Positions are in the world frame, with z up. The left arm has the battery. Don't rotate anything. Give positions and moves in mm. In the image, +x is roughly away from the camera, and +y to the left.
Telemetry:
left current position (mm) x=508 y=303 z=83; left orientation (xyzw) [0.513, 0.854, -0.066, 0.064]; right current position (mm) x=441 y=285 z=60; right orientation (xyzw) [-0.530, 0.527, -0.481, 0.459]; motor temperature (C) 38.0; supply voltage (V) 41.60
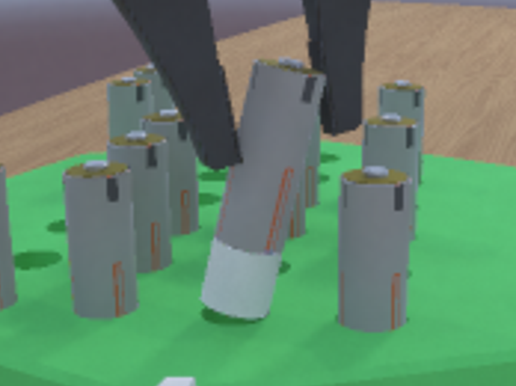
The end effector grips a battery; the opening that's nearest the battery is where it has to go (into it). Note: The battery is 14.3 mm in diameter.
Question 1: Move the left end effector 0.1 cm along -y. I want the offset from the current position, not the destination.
x=0 y=-1 z=0
